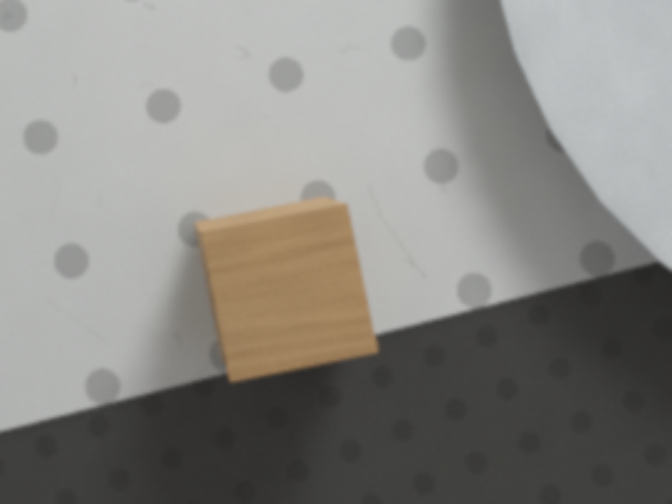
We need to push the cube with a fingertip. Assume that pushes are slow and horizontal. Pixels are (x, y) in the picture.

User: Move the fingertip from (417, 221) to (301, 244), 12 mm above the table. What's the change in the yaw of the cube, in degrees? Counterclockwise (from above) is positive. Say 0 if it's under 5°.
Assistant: 26
